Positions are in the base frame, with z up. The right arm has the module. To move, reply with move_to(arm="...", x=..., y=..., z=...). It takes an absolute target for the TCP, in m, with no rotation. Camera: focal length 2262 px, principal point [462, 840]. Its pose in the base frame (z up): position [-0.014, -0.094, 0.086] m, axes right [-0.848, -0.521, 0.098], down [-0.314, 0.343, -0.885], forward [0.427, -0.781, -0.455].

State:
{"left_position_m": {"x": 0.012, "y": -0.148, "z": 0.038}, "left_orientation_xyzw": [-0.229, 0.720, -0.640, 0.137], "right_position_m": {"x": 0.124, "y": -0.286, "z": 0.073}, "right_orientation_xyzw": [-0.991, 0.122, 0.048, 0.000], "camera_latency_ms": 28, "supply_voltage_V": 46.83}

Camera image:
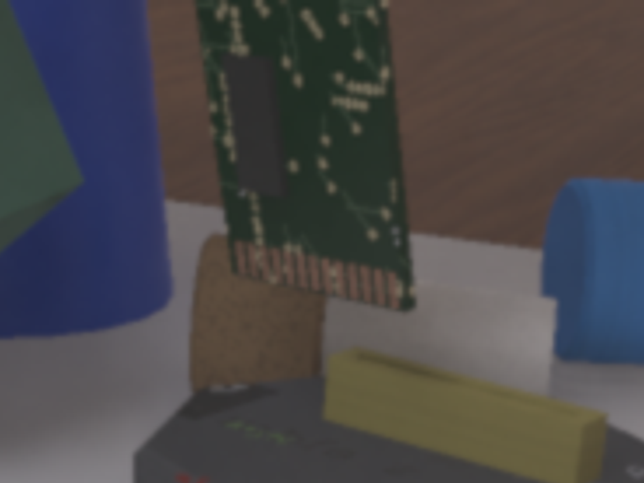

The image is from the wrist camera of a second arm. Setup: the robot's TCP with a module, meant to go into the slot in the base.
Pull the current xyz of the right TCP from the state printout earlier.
{"x": 0.124, "y": -0.286, "z": 0.073}
